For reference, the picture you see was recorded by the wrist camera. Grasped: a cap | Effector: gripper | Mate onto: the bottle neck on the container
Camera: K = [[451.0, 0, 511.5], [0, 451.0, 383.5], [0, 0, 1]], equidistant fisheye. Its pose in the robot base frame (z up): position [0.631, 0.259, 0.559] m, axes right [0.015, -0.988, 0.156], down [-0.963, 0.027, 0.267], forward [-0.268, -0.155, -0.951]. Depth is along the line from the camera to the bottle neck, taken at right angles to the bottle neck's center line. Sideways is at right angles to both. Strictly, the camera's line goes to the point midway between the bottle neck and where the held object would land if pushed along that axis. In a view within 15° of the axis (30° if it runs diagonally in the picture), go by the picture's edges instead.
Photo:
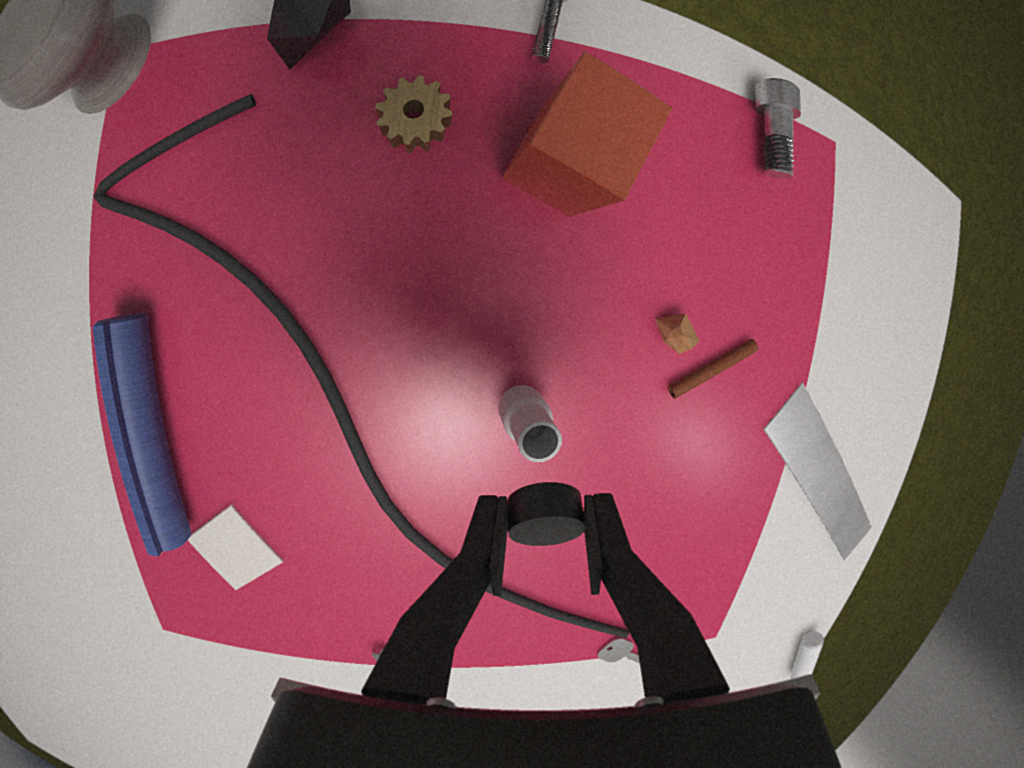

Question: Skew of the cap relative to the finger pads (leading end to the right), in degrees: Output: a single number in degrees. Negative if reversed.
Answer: -4
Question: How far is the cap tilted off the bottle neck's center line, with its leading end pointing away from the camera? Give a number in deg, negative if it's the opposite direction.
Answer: -29
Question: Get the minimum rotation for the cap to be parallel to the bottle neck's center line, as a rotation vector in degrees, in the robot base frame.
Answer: [5, 33, 0]
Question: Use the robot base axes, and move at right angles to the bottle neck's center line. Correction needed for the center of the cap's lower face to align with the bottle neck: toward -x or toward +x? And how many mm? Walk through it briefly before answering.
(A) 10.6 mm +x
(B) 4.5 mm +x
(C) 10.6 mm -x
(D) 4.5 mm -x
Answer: Move to the right ≈ 7.5 mm, along [0.43, -0.90, 0.00]
Move further from the camera ≈ -1.4 mm, along [-0.90, -0.43, 0.00]
x: 7.5 × 0.43 + -1.4 × -0.9 = 4.5 mm
So: B
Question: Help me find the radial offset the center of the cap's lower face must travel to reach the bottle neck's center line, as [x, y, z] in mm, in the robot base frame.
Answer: [4.6, -6.1, 0.0]
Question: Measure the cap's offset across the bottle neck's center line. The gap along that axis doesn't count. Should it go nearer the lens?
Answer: Yes
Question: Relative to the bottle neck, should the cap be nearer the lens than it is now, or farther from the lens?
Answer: Nearer
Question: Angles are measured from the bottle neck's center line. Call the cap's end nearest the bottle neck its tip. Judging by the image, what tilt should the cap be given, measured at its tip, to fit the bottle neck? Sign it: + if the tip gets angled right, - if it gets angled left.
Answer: -18°
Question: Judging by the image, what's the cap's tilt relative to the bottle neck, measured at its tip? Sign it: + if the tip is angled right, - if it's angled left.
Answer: 18°
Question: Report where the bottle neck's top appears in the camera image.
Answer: (540, 442)
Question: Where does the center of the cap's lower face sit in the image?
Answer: (544, 499)
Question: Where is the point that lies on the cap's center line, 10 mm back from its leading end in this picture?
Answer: (546, 528)
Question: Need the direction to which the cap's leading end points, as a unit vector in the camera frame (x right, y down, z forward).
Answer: [-0.05, -0.75, 0.66]
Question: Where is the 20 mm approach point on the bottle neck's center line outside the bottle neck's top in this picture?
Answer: (553, 465)
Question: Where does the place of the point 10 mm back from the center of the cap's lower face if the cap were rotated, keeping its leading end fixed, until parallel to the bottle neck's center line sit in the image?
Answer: (551, 516)
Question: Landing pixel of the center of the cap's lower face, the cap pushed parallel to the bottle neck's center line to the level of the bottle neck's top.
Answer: (524, 454)
